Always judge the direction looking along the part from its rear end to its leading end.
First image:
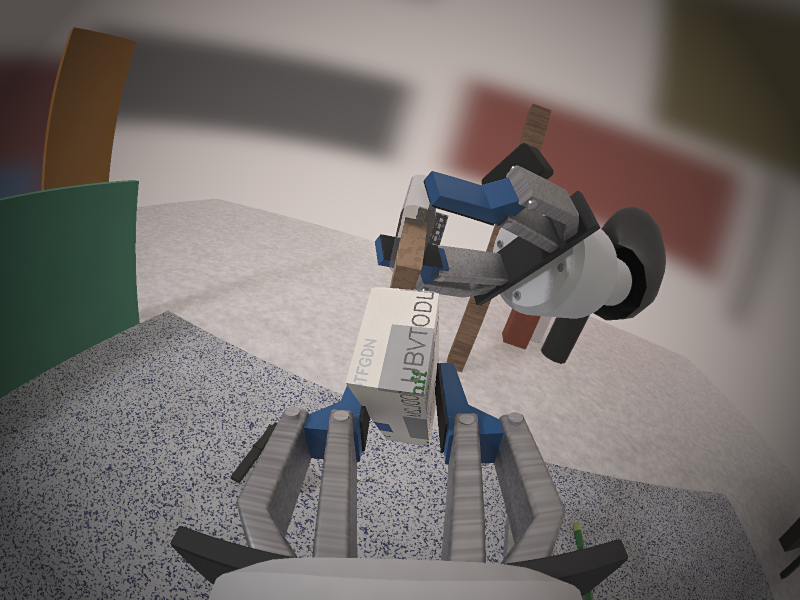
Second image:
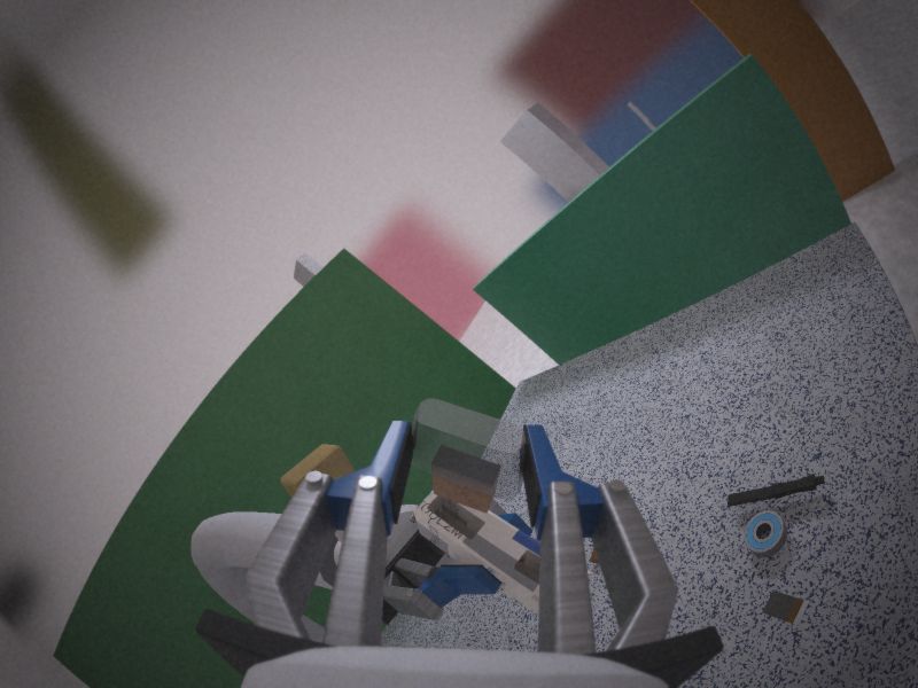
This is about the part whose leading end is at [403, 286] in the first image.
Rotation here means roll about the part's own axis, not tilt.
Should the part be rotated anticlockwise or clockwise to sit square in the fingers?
Anticlockwise
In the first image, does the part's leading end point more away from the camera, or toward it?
Toward
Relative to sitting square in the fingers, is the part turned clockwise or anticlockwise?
Clockwise
